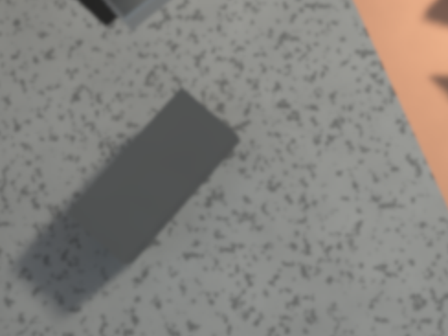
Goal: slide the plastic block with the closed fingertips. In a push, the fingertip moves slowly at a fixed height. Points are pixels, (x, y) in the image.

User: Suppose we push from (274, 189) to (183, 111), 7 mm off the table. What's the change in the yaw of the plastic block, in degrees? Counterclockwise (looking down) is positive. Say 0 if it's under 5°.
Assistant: 39
